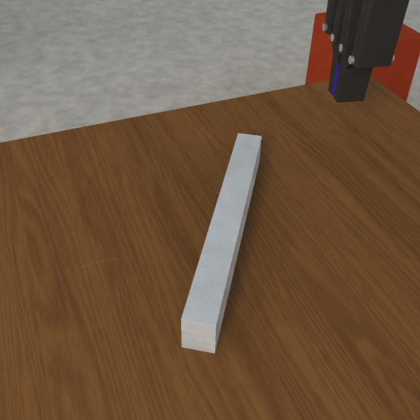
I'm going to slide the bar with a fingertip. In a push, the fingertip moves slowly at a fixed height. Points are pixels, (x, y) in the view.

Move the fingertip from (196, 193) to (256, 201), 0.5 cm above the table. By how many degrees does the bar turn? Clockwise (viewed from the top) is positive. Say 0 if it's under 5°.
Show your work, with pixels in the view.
In the view, it goes mostly right.
The center of mass is at (228, 223). Projected to the push's height, it's at (228, 231).
The push's line passes above the center of mass.
Pushing right, above the center of mass, turns it clockwise.
Answer: 22
